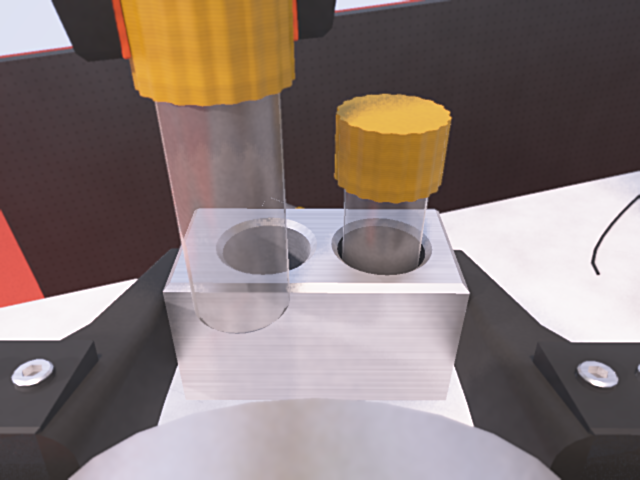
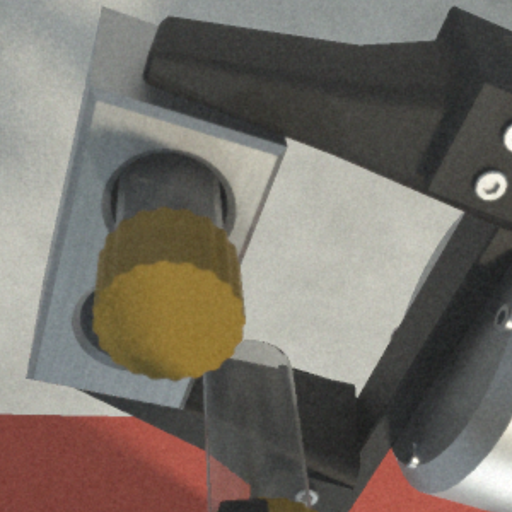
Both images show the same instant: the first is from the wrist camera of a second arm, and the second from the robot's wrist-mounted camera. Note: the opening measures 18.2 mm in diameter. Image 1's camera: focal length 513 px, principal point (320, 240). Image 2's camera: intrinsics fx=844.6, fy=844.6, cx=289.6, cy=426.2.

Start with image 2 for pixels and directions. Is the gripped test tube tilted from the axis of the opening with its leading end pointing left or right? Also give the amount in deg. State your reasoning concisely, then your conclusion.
Leading end at (247, 370)
20 mm back along its center line: (254, 452)
If it were straight, that would be at (255, 451)
The difference has a component of 0.8 px left
At about 6.08 px/mm, that's 0.8 / 6.08 = 0.1 mm
Its tail end leans asin(0.1 / 20) = 0° that way
So: 0 degrees
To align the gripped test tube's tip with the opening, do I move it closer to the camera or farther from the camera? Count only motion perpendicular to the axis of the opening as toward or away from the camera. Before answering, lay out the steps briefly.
Image 2: leading end at (247, 370), opening at (133, 326)
Image 1: leading end at (243, 303), opening at (266, 243)
Let g be the gap along the axis, d the offset away from image 2's camera, and s the offset to the right in image 2
s ≈ 19.8 mm
In image 2 it looks 6.5 mm out along the axis: 0.62 g + 0.78 d - 0.08 s = 6.5
In image 1 it looks -9.8 mm out along the axis: 0.83 g - 0.11 d - 0.55 s = -9.8
Solving: g = 2.4 mm, d = 8.4 mm
So: closer
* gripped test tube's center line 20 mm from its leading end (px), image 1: (230, 200)
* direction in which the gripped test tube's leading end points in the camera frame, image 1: [0.01, 0.83, 0.56]
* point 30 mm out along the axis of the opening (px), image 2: (127, 453)
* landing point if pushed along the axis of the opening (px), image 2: (246, 361)
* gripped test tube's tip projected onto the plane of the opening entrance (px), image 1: (244, 314)
